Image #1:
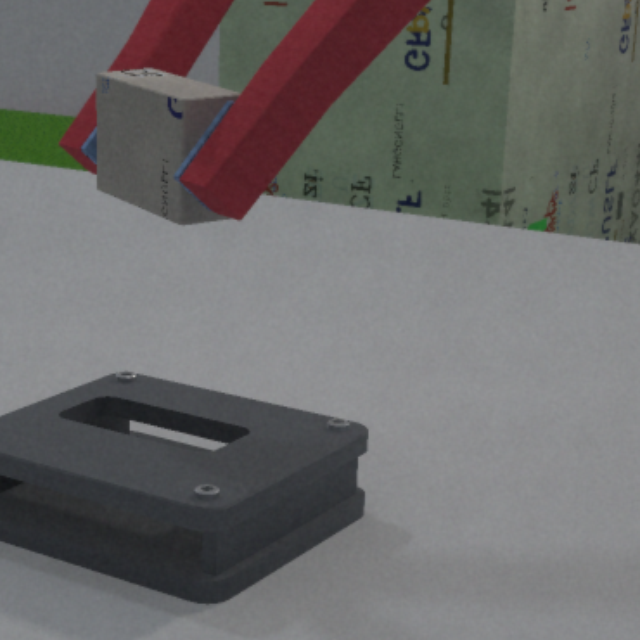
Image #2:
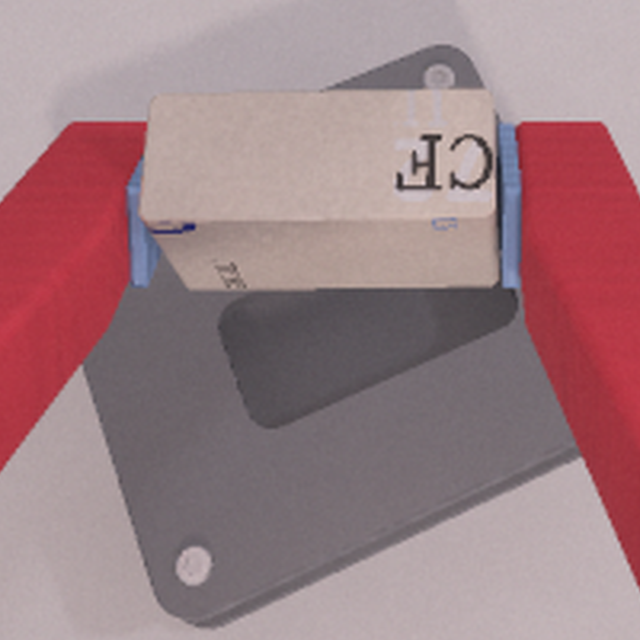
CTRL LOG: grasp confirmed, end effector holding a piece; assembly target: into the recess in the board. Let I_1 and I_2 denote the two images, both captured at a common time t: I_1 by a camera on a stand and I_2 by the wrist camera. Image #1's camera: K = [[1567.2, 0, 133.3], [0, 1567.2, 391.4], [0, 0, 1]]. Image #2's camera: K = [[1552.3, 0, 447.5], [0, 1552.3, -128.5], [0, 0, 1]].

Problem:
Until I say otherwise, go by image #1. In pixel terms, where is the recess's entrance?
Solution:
[152, 422]

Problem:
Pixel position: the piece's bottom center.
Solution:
[164, 203]

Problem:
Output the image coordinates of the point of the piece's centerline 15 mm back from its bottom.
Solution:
[166, 122]

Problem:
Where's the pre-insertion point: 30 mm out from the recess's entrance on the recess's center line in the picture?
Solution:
[153, 270]

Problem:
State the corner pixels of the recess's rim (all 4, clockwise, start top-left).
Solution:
[51, 415], [104, 394], [257, 430], [206, 454]

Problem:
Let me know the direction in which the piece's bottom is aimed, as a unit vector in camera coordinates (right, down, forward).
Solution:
[-0.01, 0.94, 0.35]

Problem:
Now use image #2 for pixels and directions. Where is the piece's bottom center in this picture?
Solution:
[343, 229]

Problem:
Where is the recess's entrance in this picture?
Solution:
[368, 313]

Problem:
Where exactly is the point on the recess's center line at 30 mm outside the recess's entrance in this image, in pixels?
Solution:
[356, 247]

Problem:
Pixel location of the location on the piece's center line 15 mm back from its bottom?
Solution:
[326, 179]

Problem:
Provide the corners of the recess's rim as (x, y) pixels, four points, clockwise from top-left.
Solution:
[210, 310], [472, 198], [527, 316], [256, 438]

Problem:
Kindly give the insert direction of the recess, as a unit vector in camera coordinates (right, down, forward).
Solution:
[0.00, 0.49, 0.87]

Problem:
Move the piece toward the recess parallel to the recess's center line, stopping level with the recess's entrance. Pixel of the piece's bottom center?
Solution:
[362, 328]

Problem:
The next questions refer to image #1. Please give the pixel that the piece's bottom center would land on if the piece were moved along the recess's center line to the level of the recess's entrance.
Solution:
[162, 422]

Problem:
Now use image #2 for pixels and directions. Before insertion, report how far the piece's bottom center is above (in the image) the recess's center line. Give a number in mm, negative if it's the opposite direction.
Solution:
-1.8

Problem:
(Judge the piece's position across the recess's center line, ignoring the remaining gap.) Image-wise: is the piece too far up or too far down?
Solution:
Too far down

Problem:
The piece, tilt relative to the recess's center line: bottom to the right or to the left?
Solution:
right

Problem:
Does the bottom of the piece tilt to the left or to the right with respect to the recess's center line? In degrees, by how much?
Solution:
3° right

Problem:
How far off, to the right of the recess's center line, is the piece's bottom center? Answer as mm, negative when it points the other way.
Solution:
-0.7

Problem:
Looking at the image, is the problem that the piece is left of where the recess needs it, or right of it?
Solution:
It's left of it.

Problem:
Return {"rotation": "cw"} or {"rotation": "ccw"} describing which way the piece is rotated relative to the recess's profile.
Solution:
{"rotation": "cw"}

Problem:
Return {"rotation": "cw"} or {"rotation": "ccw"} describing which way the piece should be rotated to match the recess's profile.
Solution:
{"rotation": "ccw"}

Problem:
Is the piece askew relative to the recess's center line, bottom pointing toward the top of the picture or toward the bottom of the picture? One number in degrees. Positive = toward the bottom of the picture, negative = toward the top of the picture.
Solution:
1

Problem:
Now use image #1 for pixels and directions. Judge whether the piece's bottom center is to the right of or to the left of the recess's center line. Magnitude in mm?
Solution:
1.9 mm right

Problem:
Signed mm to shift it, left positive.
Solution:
1.9 mm
